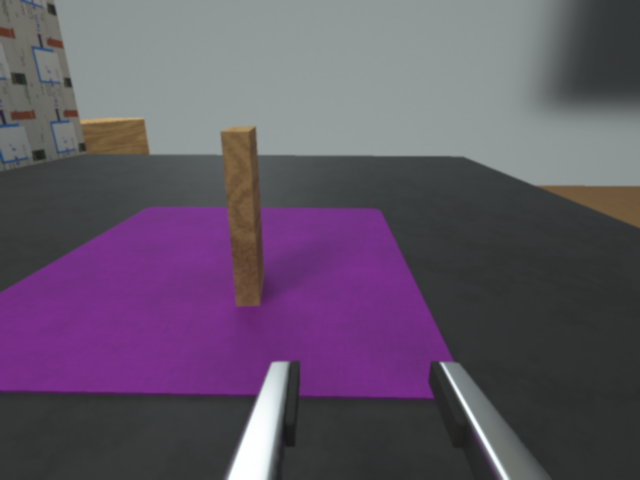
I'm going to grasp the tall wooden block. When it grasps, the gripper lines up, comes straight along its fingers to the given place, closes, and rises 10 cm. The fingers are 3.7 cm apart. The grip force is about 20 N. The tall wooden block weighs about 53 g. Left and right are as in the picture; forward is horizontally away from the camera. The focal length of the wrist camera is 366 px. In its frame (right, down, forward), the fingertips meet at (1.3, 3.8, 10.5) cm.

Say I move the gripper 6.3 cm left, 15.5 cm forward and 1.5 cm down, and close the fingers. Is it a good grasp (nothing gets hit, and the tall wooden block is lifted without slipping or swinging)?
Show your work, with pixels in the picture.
Open fingertips: (221, 235) and (274, 235)
Their height above the table: 4.1 cm
Way in: clear.
The fingers overlap it by 2.6 cm from their tips.
Width at the pads: 1.6 cm
Once gripped, the pads press on it head-on.
Weight: about 53 g
Center of mass: (246, 215)
The pads can hold that.
Answer: Yes

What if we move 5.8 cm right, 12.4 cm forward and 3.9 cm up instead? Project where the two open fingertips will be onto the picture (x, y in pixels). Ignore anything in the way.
(412, 165) and (477, 166)

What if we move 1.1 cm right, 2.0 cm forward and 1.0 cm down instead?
(334, 354) and (440, 355)

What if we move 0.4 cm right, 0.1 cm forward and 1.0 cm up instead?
(314, 338) and (445, 339)
